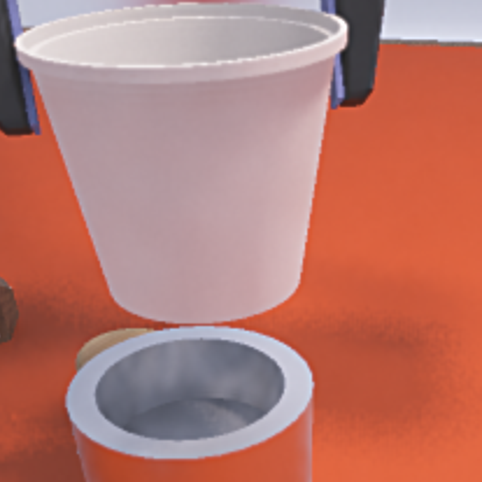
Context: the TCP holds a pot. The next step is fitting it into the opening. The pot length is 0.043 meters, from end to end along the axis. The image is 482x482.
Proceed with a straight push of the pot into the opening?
No. Shift the pot 0.5 cm to the left. Then push it straight in.
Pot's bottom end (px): (205, 279)
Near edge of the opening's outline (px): (194, 439)
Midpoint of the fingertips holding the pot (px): (190, 117)
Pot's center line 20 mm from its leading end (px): (195, 175)
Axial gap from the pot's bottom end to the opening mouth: 2.4 cm
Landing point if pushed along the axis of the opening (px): (214, 379)
